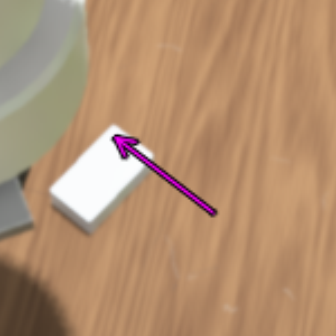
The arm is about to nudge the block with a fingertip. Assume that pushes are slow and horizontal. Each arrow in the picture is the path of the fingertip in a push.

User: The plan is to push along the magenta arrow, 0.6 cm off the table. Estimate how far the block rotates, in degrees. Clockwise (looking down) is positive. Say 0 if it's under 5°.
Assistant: -56

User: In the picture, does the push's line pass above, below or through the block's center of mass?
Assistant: Above it

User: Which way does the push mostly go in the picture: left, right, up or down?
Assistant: left
